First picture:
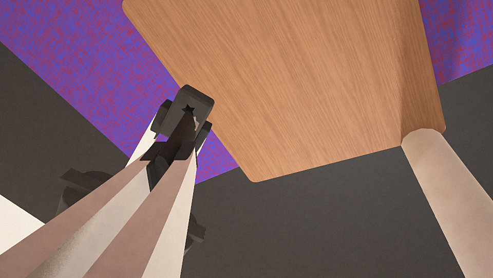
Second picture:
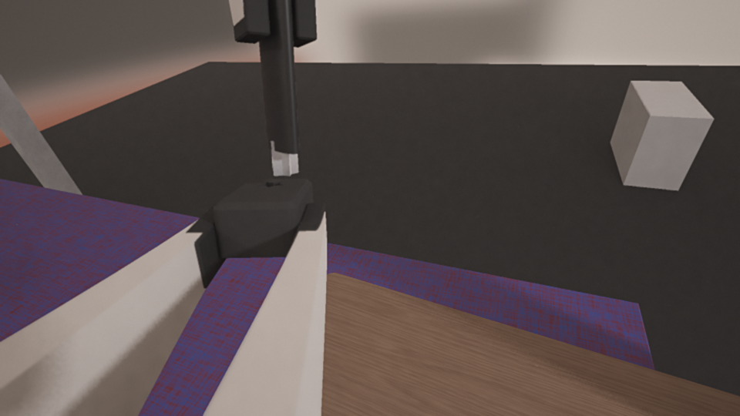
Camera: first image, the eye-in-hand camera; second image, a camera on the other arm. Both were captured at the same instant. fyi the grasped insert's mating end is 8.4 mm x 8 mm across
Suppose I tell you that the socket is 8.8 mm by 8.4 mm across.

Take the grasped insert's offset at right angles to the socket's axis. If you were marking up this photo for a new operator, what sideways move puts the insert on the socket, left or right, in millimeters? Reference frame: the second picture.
Left, 4.5 mm
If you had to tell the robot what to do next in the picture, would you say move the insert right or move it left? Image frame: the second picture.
I'd say move it left.
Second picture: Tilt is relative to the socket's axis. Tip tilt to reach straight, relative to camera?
4° toward the camera.
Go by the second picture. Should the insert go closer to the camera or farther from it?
Farther
